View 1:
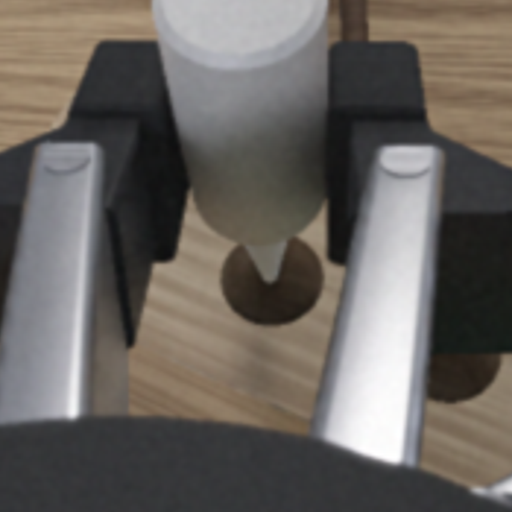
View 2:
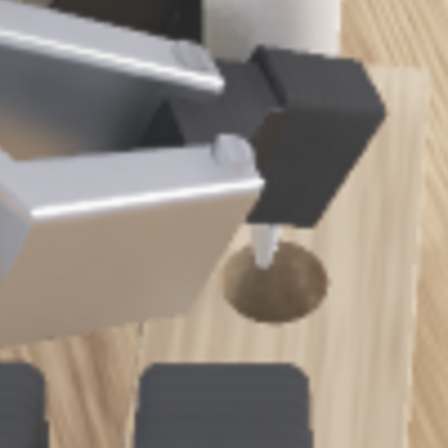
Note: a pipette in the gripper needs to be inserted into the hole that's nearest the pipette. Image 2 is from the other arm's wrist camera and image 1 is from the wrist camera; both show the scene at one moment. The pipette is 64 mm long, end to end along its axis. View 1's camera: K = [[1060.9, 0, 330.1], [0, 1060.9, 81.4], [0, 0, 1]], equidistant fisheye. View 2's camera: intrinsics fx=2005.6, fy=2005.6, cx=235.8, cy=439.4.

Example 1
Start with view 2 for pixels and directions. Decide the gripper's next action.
It's lined up and straight, so slide it straight in.
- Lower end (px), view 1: (269, 275)
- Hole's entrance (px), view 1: (272, 278)
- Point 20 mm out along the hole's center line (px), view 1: (265, 217)
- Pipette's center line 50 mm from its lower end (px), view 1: (247, 77)
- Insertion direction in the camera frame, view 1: [0.00, 0.57, 0.82]
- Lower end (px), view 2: (263, 262)
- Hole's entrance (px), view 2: (274, 281)
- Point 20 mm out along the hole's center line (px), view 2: (277, 187)
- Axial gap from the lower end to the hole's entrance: 5 mm
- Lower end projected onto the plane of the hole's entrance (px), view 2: (262, 284)
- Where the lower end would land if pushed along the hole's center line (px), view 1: (271, 288)
